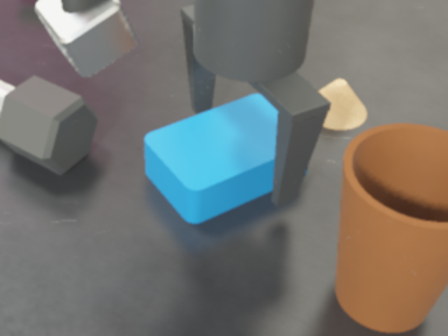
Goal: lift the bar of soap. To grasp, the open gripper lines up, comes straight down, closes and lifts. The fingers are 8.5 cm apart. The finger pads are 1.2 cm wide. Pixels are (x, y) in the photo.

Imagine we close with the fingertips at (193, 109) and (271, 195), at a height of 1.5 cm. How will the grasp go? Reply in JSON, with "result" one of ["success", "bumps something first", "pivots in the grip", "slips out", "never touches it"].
{"result": "success"}
